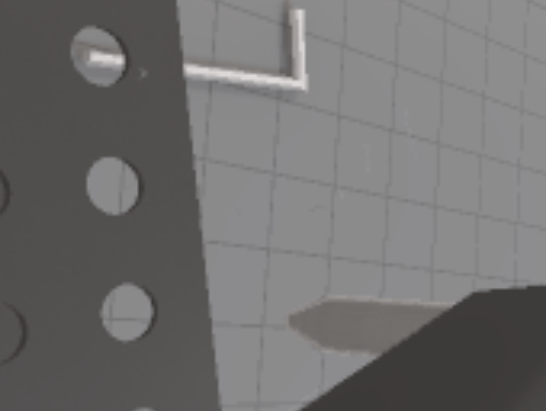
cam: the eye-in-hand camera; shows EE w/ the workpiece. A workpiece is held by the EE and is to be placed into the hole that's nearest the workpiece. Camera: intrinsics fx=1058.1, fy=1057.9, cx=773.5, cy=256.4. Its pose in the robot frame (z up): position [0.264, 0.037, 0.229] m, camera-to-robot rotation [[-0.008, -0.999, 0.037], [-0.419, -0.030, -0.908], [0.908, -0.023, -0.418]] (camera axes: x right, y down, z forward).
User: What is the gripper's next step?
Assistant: Tilt the workpiece's back end 3 degrees up in the image and 3 degrees toward the camera, pivoting on its leading end. Move the workpiece 1 mm up in the image and 4 mm away from the camera. Then guide it straight in.

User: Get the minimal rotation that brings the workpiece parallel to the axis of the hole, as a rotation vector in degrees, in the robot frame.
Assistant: [-3, 3, 0]

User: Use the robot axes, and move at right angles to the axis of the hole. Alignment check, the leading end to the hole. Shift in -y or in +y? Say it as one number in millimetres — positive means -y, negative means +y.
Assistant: +4

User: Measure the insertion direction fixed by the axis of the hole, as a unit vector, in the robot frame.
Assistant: [0.00, 0.00, -1.00]
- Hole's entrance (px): (130,312)
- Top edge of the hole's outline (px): (131,283)
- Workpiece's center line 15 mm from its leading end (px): (363,326)
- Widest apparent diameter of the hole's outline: 58 px
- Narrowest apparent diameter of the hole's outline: 55 px
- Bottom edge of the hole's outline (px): (129,341)
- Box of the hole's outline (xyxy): [101, 283, 157, 341]
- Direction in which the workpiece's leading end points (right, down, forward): [-0.93, -0.04, 0.38]
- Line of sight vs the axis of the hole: 34 degrees
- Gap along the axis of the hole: 44 mm
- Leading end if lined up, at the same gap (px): (309,312)
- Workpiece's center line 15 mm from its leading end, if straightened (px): (360,320)
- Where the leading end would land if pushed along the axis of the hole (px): (108,319)
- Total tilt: 4 degrees
